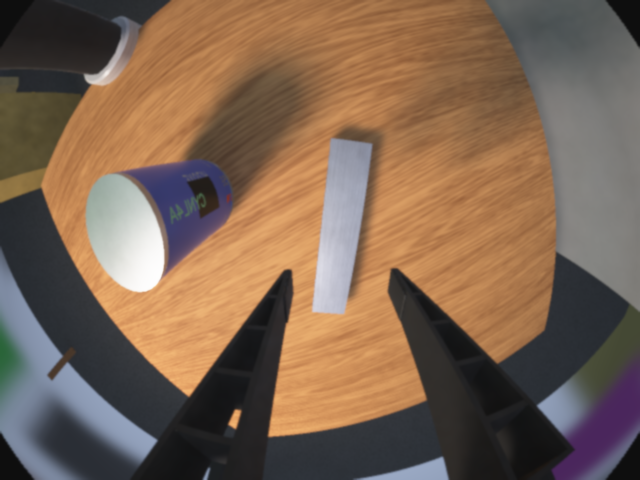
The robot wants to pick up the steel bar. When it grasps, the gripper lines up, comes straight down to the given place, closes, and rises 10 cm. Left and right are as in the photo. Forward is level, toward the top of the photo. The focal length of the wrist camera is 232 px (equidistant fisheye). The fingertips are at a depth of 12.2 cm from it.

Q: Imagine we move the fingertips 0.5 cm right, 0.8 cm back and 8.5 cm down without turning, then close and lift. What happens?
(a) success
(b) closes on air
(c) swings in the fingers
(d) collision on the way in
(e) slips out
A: a

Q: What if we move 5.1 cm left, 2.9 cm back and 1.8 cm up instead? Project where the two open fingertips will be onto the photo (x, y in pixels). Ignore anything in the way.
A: [207, 335] and [295, 343]

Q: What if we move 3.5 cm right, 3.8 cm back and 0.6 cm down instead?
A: [352, 326] and [426, 320]

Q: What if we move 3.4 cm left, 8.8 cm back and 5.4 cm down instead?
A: [269, 329] and [324, 331]

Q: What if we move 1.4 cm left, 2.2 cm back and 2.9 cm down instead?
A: [279, 285] and [354, 285]
